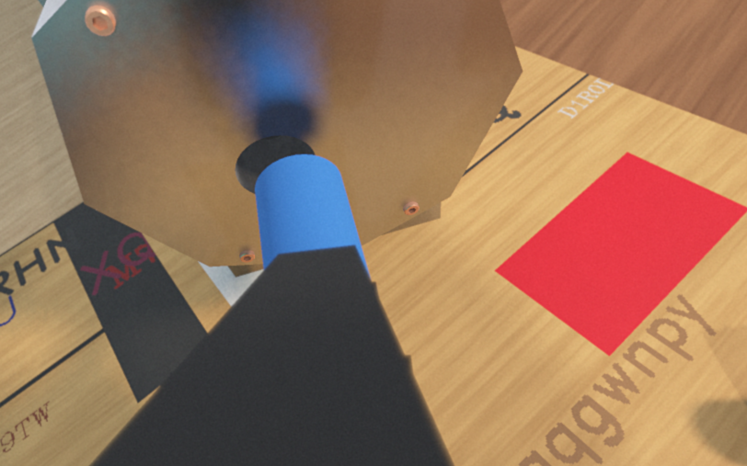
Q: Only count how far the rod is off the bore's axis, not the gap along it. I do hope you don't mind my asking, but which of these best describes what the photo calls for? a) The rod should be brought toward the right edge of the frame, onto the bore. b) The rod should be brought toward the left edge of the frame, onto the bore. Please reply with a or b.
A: b
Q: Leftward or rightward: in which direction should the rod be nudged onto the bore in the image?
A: Leftward
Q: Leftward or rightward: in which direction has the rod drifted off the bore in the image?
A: Rightward
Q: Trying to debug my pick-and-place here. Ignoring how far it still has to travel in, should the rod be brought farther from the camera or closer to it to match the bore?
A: Farther
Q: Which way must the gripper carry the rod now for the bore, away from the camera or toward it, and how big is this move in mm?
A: Away from the camera, 3 mm.
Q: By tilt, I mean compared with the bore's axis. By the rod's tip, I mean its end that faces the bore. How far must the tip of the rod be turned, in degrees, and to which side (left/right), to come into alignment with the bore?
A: 1.7 degrees, left
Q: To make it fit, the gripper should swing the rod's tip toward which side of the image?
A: Left
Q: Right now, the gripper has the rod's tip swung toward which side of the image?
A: Right
